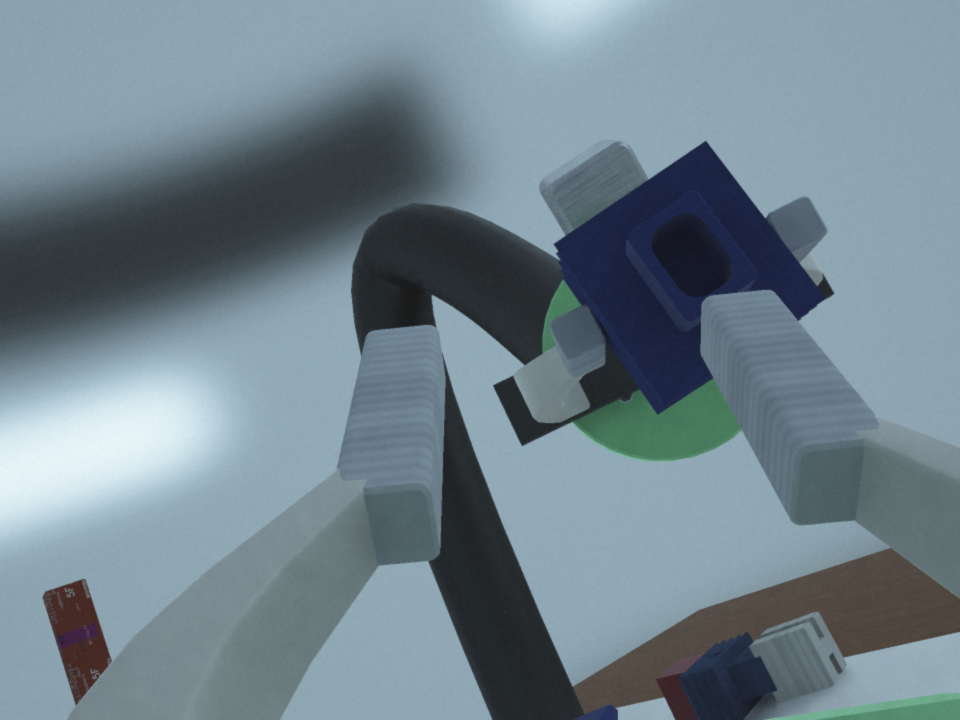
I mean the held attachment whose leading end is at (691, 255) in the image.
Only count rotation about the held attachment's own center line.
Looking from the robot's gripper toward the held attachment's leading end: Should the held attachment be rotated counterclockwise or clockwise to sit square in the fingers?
Counterclockwise

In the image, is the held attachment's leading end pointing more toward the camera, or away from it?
Toward
